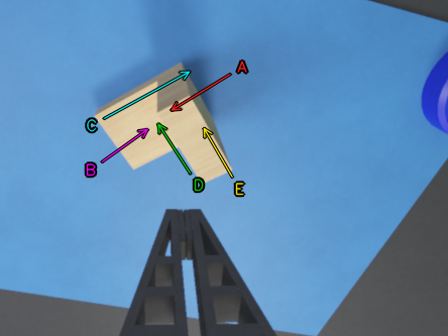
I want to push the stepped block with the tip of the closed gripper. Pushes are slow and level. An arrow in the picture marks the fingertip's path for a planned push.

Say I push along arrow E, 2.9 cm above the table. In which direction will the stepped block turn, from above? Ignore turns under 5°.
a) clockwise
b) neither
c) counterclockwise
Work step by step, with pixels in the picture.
The push goes from (232, 177) to (204, 128).
In the picture, it goes mostly up.
The center of mass is at (173, 120).
The push's line passes right of the center of mass.
Pushing up, right of the center of mass, turns it counterclockwise.
Answer: c
